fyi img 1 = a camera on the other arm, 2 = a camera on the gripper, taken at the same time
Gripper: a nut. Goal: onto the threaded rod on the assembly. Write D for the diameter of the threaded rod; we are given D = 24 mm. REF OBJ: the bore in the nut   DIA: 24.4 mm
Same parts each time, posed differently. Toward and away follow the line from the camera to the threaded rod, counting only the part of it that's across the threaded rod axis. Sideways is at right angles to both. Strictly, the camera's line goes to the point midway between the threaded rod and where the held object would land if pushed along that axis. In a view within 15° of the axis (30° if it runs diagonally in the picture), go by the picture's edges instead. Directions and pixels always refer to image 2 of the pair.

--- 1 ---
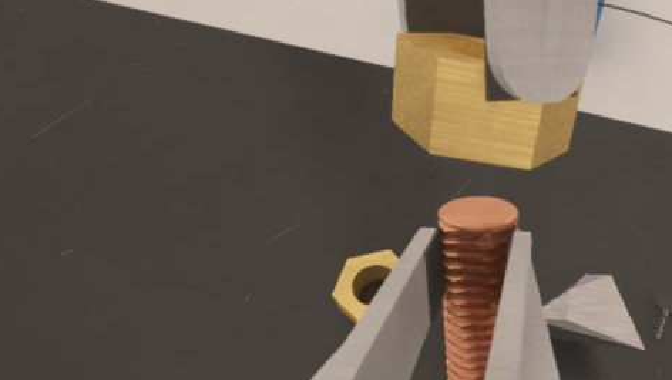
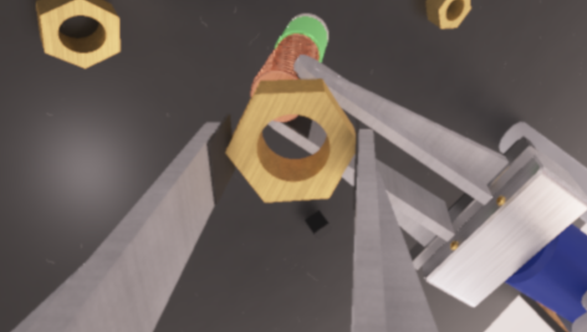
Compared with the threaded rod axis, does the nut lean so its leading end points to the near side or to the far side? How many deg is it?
far side, 9°

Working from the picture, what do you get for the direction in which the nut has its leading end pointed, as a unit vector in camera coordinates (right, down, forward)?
[-0.14, -0.35, 0.93]

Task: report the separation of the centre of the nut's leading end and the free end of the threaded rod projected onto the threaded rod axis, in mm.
24.1 mm

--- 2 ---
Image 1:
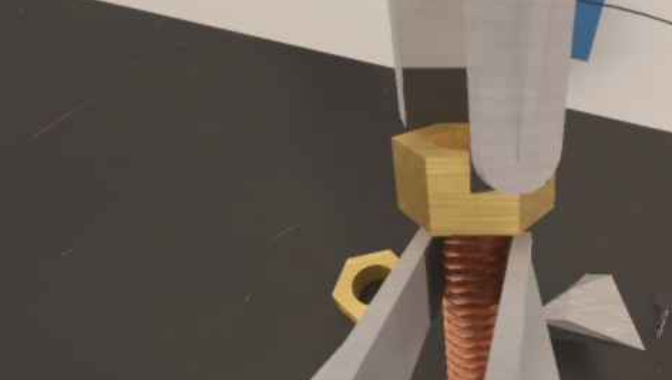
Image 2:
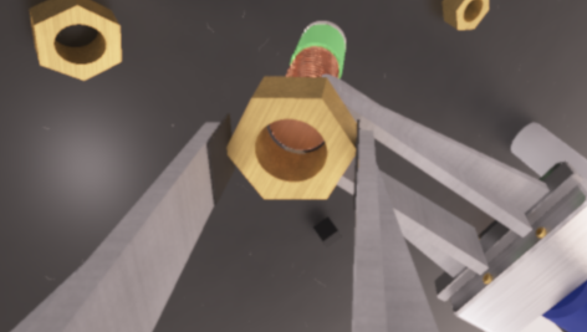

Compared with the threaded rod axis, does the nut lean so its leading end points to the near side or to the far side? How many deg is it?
0°

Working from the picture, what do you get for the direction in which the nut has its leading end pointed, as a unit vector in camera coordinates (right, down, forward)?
[-0.01, -0.47, 0.88]

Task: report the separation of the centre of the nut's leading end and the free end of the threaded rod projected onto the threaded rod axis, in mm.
0.4 mm

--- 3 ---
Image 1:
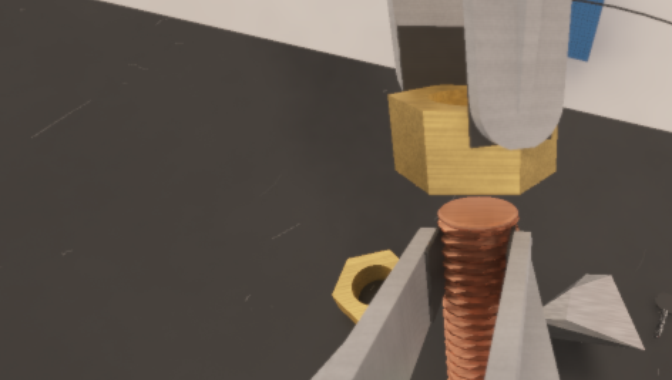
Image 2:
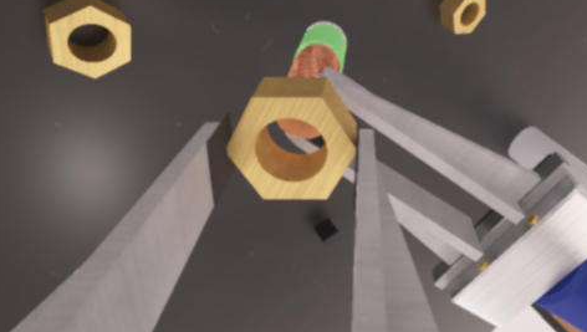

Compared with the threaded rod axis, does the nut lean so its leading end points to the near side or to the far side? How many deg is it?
0°

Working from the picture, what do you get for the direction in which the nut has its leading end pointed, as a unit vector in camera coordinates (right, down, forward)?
[-0.01, -0.45, 0.89]

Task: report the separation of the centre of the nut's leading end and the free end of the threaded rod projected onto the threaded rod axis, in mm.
11.5 mm
